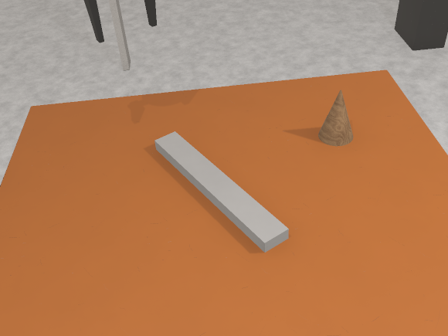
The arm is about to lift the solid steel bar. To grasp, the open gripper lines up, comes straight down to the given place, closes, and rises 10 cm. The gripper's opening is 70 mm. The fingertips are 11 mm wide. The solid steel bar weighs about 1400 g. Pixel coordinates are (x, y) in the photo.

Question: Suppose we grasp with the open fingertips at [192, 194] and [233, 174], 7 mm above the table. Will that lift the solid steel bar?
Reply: Yes
